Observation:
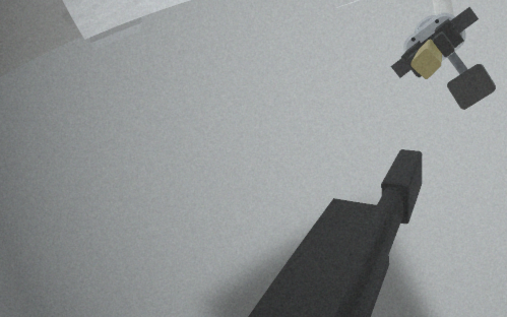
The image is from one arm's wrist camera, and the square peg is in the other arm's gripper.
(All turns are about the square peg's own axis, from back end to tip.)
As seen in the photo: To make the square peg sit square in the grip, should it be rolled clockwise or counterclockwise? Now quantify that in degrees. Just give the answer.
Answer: 7 degrees clockwise
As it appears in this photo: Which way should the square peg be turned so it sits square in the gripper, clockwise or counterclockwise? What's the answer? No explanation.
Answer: Clockwise
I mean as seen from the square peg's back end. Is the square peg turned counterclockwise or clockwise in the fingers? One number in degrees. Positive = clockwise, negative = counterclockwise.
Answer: 7
